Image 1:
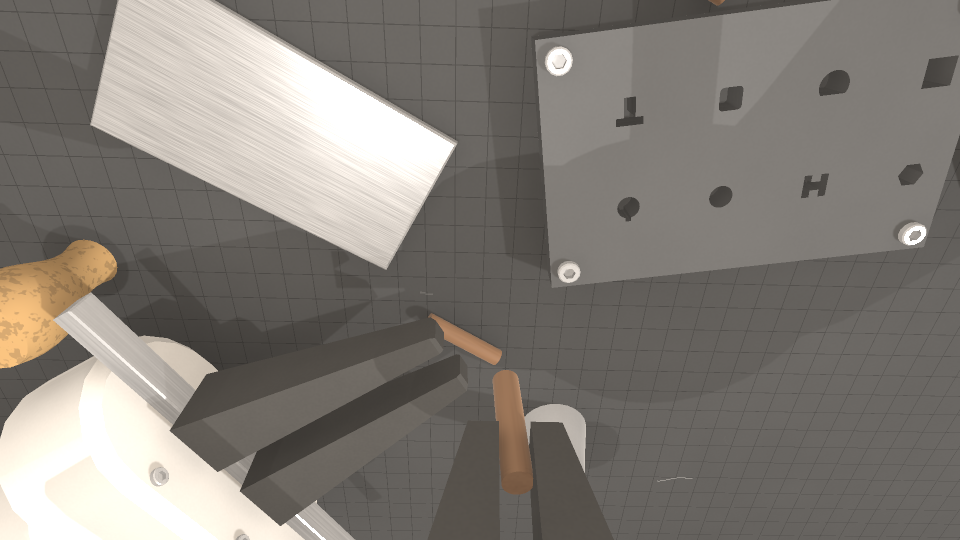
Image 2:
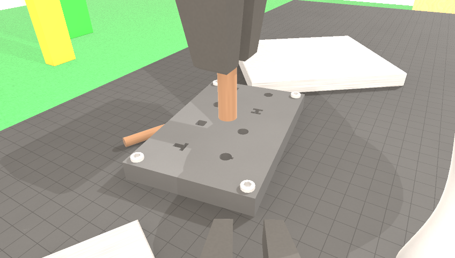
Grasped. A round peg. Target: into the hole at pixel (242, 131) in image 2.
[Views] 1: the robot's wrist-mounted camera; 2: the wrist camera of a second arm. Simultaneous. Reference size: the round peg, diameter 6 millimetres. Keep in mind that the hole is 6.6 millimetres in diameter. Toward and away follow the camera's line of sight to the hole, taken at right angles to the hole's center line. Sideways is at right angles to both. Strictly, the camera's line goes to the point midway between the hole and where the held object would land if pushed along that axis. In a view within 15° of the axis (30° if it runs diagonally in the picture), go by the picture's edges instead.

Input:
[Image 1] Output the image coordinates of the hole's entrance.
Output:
(720, 196)
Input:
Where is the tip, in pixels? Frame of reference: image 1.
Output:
(505, 380)
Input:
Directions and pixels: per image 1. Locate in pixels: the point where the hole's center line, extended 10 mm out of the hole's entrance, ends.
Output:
(735, 209)
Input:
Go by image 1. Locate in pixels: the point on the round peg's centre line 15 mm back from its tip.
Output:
(511, 427)
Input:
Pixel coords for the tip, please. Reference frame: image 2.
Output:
(227, 117)
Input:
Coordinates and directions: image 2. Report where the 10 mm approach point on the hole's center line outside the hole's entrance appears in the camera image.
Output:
(243, 116)
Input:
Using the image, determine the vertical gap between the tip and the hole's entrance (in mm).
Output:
48.7
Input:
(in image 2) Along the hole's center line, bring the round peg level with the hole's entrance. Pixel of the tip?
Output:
(229, 221)
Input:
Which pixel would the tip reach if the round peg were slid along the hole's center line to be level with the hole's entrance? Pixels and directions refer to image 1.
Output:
(498, 278)
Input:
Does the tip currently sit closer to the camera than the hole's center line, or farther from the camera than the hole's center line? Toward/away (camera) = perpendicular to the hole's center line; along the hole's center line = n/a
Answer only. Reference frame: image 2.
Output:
closer
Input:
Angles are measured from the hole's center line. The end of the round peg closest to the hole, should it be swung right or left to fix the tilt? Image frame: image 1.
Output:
It should be swung right.
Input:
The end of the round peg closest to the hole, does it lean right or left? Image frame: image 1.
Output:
It leans left.
